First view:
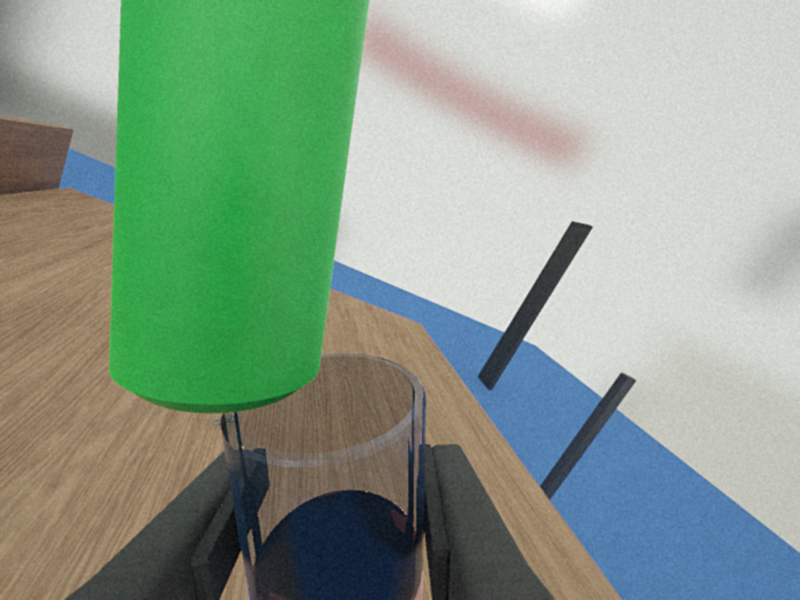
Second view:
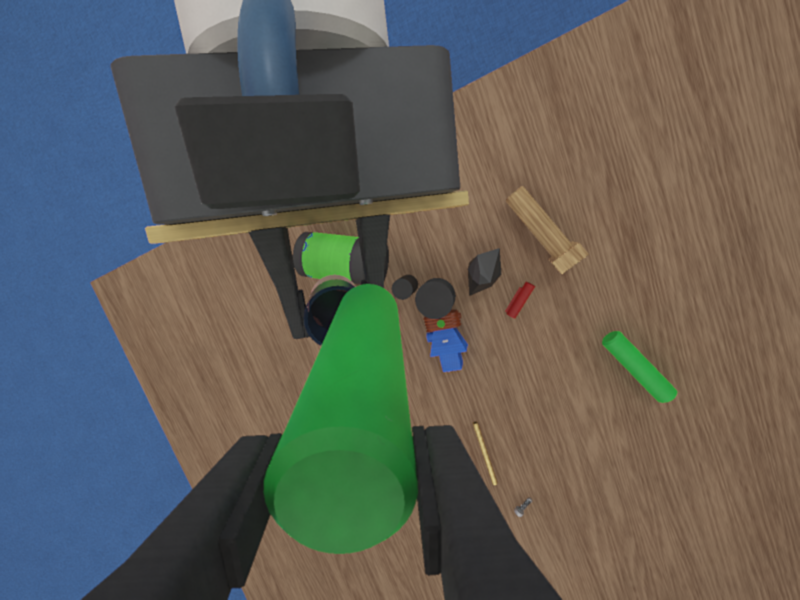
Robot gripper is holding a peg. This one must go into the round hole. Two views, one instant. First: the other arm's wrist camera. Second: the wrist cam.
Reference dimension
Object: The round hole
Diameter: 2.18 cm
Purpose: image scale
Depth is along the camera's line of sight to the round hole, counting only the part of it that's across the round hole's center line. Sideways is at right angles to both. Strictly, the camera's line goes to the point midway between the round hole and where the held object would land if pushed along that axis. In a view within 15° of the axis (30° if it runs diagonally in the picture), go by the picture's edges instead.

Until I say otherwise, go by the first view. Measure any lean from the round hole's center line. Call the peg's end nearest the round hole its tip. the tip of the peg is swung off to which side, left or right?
left
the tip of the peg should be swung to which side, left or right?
right
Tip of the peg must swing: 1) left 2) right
2
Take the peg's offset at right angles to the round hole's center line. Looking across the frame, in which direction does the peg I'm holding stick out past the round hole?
To the left.
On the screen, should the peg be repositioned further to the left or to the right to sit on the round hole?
It should be repositioned further to the right.
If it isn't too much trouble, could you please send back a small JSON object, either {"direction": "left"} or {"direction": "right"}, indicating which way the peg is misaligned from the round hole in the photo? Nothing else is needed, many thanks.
{"direction": "left"}
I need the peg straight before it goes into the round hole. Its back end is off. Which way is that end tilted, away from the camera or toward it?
Away from the camera.
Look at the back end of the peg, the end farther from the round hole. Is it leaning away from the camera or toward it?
Away
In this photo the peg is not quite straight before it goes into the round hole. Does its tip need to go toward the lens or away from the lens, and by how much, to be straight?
Away from the lens, 2°
